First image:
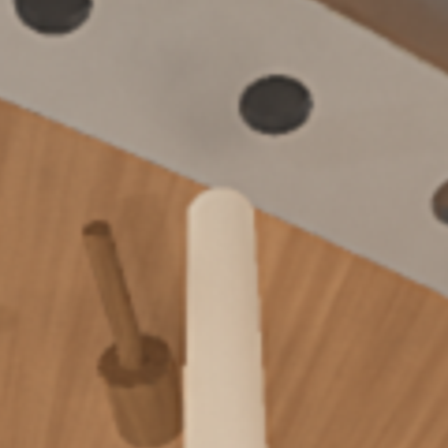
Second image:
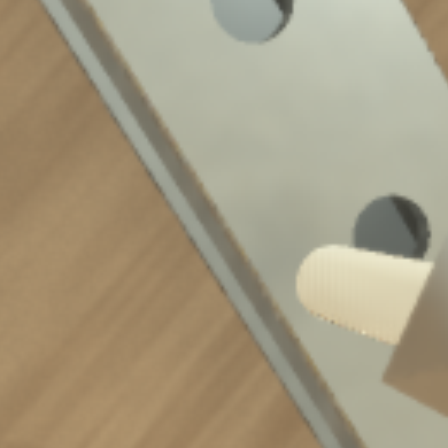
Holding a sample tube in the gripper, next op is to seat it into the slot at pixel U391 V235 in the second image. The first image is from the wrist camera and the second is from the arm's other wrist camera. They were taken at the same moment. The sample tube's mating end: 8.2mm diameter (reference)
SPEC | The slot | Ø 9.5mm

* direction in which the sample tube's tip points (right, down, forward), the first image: [0.00, -0.75, 0.66]
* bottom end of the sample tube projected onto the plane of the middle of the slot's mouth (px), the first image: [218, 158]
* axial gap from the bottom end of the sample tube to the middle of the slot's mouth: 10.9 mm
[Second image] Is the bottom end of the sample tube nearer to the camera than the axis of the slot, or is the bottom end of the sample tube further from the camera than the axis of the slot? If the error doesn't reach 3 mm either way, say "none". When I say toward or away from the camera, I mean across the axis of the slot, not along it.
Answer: nearer
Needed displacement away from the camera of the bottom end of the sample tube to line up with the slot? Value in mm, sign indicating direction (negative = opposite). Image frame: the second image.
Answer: 8.8
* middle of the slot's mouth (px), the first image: [275, 105]
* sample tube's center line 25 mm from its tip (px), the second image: [399, 301]
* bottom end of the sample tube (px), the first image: [220, 211]
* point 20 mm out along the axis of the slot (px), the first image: [287, 204]
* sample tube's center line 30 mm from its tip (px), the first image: [224, 389]
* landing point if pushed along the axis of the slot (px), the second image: [306, 273]
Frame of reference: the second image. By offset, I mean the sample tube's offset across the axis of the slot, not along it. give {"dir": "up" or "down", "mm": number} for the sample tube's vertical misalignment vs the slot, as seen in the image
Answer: {"dir": "down", "mm": 7.0}
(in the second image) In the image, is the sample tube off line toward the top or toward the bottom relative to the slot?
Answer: Toward the bottom
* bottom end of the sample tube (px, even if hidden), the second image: [330, 282]
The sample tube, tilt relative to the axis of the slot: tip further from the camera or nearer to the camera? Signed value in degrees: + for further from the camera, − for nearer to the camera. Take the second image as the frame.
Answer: 0
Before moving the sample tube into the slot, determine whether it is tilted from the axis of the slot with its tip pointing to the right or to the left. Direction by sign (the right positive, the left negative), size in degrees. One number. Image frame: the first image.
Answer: 1
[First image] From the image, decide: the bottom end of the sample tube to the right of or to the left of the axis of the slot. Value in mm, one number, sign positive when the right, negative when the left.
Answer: -7.9
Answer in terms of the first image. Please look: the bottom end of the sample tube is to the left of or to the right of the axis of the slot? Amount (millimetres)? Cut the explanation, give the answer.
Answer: left, 7.9 mm
